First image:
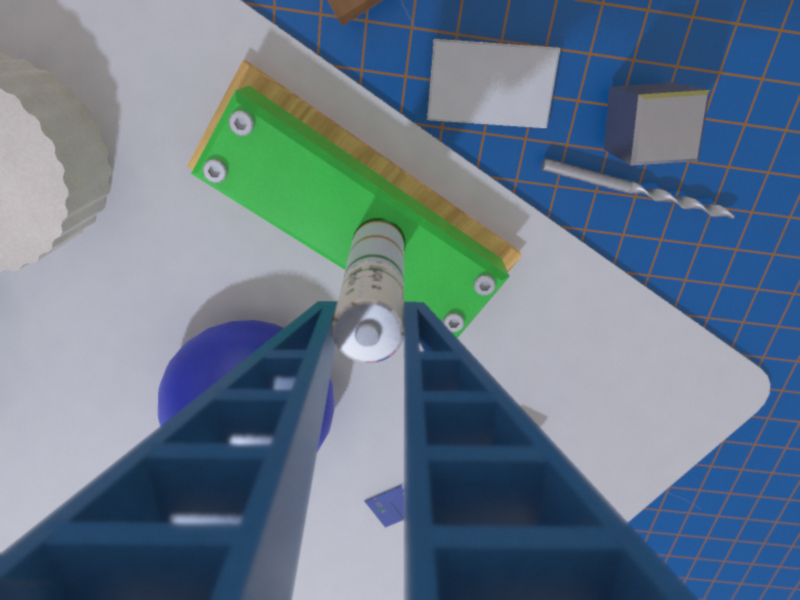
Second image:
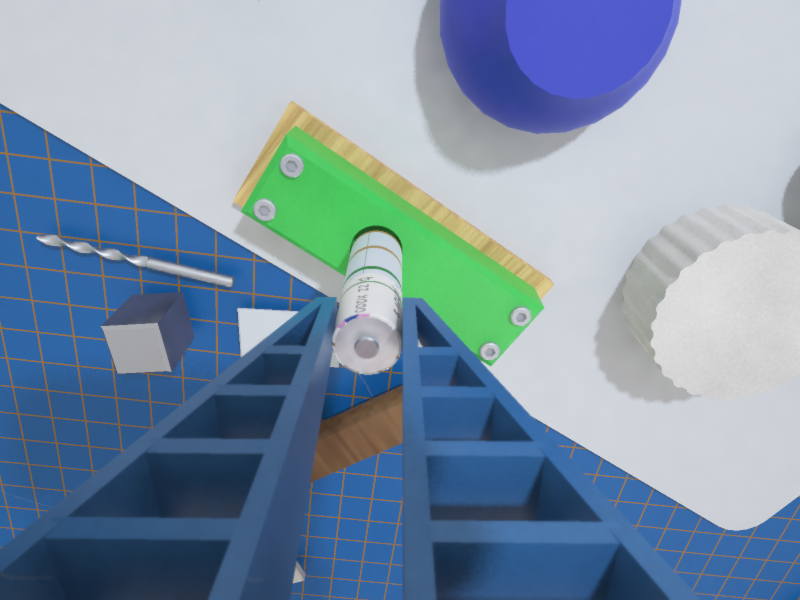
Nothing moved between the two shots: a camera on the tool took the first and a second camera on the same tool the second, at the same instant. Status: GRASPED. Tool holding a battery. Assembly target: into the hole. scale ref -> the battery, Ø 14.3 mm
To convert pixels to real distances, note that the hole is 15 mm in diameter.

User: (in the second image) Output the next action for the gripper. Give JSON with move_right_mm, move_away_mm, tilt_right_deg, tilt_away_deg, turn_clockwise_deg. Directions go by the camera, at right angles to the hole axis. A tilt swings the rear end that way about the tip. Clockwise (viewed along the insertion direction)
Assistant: {"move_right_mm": -0.2, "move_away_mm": -0.3, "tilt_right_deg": 0, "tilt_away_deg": 0, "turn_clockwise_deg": 0}
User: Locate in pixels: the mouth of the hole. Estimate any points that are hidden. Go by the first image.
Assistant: (379, 243)
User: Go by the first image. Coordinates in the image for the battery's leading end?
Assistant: (378, 245)
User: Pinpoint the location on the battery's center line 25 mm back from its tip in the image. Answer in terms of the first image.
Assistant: (373, 281)
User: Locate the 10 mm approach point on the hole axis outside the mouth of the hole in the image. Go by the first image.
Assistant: (377, 256)
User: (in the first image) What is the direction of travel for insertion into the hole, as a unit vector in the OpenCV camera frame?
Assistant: [0.00, -0.43, 0.90]
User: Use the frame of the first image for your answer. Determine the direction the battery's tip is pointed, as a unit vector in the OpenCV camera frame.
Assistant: [0.01, -0.43, 0.90]
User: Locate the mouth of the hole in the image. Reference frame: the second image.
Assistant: (376, 250)
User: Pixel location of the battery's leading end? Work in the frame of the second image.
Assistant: (376, 254)
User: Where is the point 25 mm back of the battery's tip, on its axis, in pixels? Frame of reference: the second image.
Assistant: (372, 292)
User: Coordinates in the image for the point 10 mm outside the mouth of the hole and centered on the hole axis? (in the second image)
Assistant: (374, 264)
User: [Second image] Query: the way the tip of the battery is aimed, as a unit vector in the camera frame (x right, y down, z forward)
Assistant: [0.00, -0.43, 0.90]
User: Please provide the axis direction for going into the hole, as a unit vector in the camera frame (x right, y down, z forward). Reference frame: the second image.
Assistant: [0.00, -0.44, 0.90]
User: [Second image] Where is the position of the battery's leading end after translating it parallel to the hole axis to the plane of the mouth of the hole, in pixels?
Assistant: (376, 251)
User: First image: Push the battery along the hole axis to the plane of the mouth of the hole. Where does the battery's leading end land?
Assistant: (378, 242)
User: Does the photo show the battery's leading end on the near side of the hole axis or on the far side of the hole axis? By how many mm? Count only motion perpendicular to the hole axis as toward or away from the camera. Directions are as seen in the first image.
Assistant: 0 mm
